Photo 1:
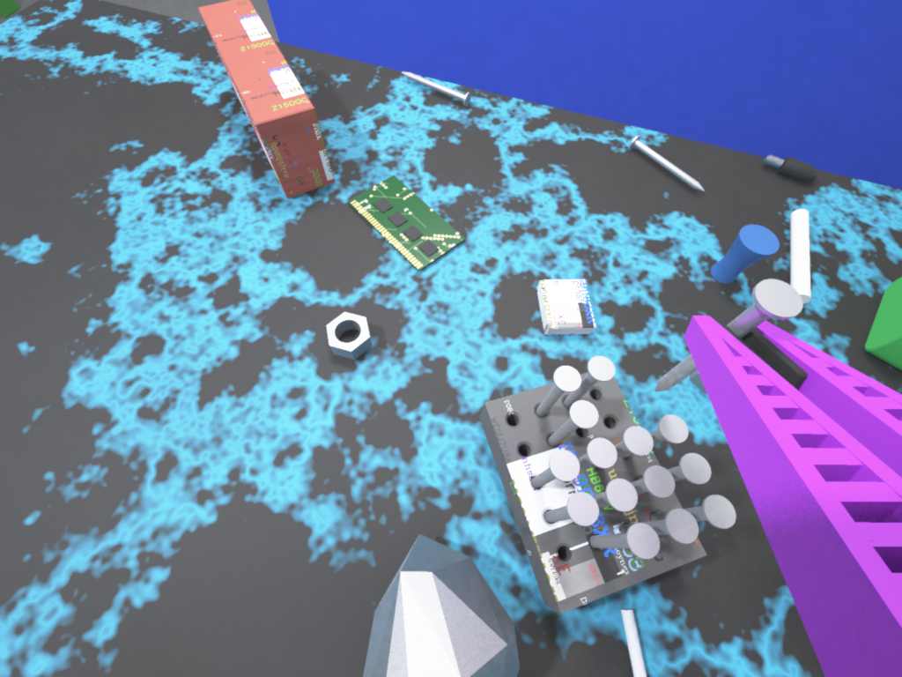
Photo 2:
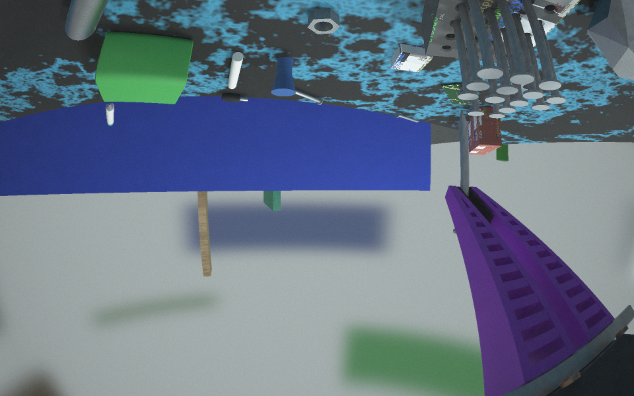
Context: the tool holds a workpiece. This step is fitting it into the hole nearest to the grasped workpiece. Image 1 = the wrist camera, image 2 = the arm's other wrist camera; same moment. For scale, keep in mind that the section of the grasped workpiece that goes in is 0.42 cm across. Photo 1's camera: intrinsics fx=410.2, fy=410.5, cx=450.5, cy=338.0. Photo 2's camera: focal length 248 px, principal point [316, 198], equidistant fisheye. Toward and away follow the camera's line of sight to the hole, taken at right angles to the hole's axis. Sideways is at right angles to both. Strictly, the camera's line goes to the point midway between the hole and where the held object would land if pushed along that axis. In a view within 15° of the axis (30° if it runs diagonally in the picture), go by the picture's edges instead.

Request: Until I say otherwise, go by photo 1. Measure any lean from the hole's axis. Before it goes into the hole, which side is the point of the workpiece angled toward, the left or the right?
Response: It's angled toward the right.
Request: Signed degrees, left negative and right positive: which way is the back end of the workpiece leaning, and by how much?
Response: -2°
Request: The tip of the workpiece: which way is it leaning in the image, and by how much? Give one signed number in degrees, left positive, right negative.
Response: -2°
